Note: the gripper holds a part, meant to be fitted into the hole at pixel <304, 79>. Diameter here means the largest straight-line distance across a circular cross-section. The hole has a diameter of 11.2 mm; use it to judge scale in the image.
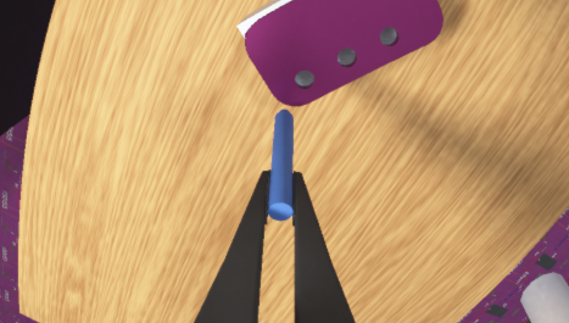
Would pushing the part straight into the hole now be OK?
Not yet. Tilt the part's rear end 9 degrees closer to the camera, pivoting on its leading end. Shift the part 12.5 mm right and 15.9 mm closer to the camera. Then slide it straight in.
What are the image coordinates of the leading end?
x=284, y=113
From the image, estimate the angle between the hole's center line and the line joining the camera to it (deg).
16 degrees
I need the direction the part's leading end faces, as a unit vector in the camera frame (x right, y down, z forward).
[0.02, -0.65, 0.76]
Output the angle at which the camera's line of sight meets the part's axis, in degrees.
30 degrees
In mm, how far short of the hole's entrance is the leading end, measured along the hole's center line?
Hard to tell from this far: probably 0 to 21 mm. A closer look would settle it.
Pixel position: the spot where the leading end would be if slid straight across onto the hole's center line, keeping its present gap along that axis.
x=305, y=84
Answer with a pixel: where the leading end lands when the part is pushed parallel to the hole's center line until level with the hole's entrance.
x=284, y=107
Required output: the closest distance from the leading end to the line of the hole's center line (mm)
20.3 mm
